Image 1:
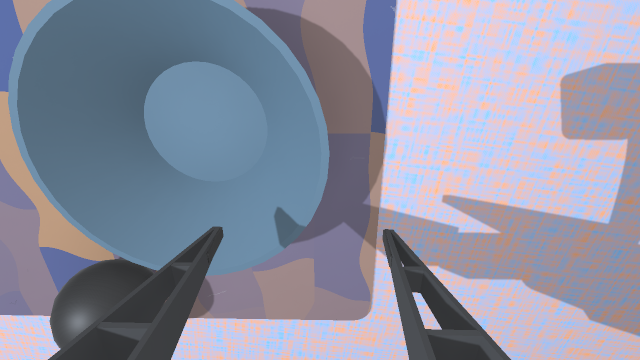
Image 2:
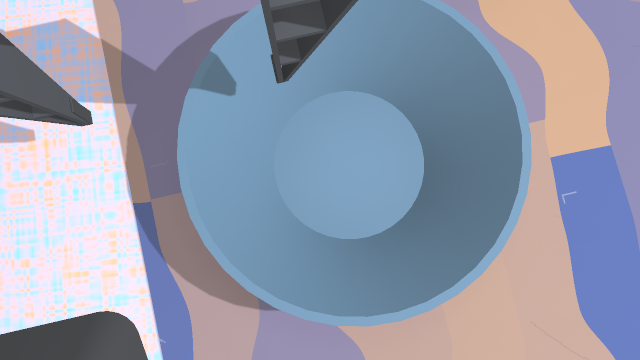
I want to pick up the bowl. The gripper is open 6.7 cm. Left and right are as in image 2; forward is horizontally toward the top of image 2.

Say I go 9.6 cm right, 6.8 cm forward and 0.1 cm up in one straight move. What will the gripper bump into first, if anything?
Nothing
